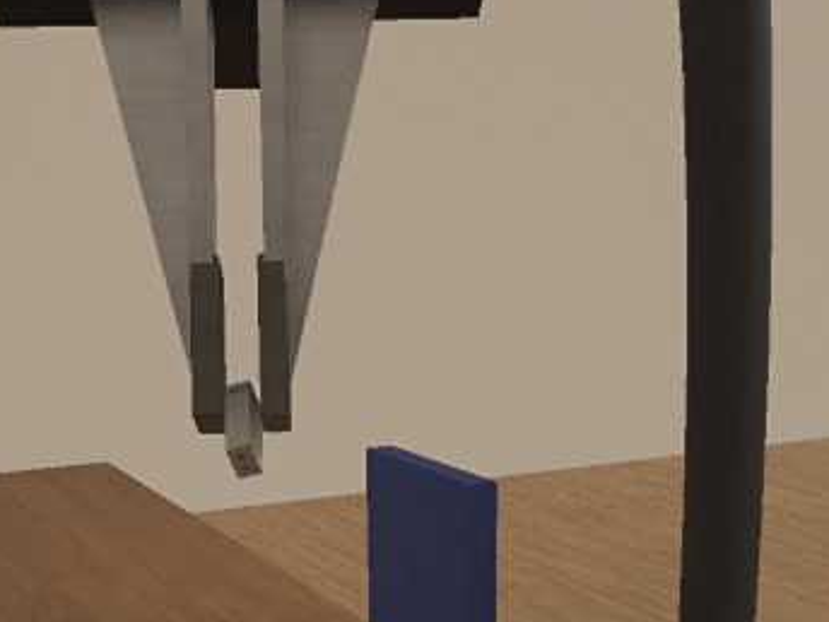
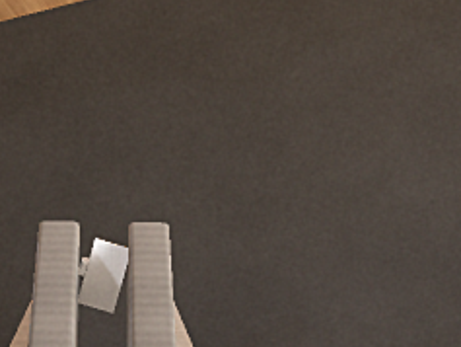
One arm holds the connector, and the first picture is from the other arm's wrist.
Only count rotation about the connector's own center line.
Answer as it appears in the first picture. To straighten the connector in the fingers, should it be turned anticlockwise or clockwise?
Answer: clockwise

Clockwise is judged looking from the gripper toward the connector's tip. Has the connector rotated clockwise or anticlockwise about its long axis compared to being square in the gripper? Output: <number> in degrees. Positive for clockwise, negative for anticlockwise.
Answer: 15

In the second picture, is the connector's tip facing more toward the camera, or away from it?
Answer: away
